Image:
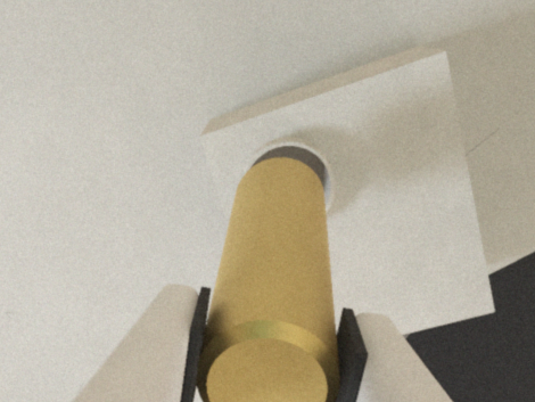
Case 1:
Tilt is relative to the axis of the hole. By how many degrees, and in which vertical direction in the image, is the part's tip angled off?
6.9° up
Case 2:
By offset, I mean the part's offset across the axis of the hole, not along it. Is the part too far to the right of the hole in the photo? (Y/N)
N
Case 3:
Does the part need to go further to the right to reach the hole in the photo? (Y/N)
Y
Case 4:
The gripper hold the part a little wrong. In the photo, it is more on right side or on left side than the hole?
Left side
